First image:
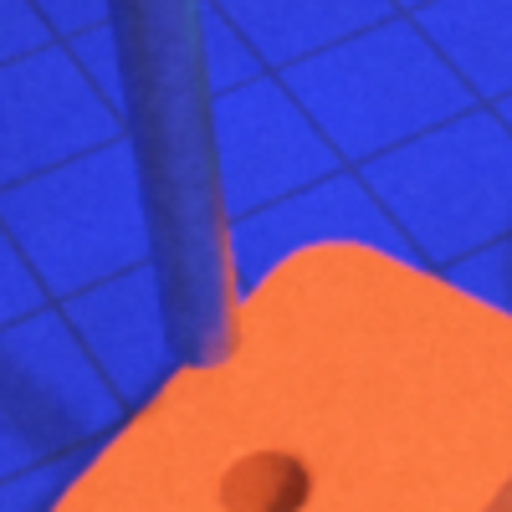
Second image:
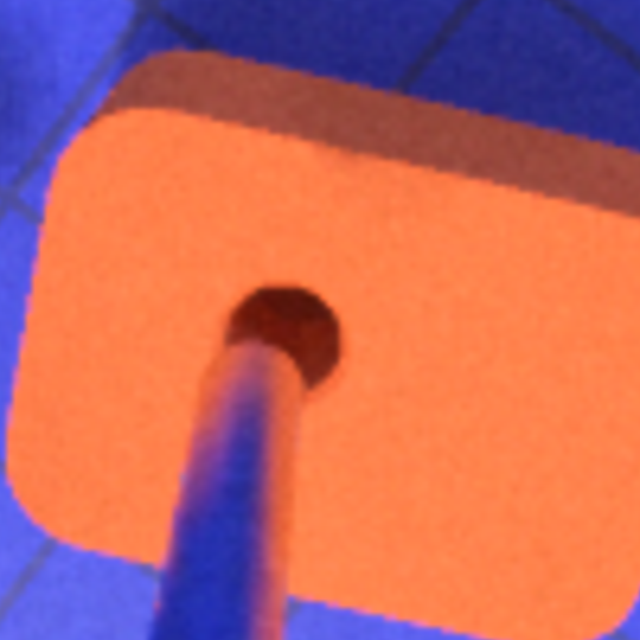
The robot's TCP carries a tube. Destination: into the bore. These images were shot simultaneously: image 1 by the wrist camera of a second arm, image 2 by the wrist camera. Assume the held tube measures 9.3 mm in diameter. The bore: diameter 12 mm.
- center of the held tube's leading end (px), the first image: (204, 340)
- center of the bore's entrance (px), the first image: (263, 482)
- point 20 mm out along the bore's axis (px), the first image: (247, 391)
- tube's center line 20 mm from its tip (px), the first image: (186, 222)
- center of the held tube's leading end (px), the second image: (251, 392)
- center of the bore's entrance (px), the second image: (283, 343)
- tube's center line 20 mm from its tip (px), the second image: (239, 477)
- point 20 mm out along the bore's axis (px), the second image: (260, 413)
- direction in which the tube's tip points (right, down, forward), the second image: [-0.06, -0.43, 0.90]
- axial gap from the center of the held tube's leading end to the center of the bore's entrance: 0.028 m
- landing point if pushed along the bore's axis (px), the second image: (283, 296)
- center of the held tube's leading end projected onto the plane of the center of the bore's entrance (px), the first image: (230, 471)
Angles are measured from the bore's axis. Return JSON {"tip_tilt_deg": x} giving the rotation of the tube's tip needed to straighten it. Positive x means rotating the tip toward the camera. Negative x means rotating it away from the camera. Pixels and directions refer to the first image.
{"tip_tilt_deg": -3}
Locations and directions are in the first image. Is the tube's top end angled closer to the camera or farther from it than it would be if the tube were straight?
It's angled farther from the camera.
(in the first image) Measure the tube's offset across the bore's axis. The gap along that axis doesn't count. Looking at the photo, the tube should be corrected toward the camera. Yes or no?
Yes
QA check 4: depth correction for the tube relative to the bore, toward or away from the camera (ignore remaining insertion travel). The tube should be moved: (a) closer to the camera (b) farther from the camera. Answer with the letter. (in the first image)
a
